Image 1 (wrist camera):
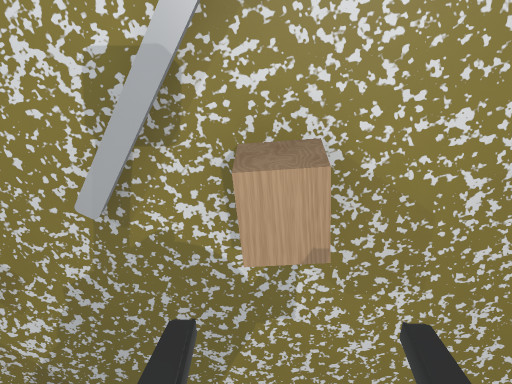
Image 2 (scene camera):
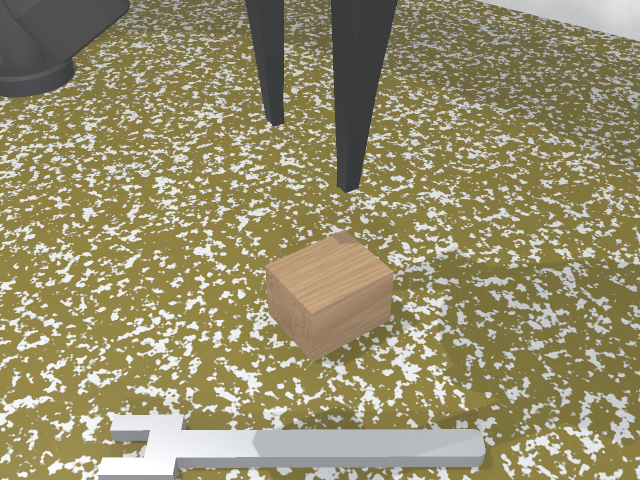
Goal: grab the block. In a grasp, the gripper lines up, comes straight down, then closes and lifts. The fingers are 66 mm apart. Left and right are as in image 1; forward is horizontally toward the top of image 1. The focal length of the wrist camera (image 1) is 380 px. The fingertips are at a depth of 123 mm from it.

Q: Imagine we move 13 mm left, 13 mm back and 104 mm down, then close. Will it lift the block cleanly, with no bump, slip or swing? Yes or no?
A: No

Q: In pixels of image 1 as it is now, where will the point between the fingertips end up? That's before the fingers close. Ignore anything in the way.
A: [262, 204]

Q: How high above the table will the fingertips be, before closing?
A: 22 mm
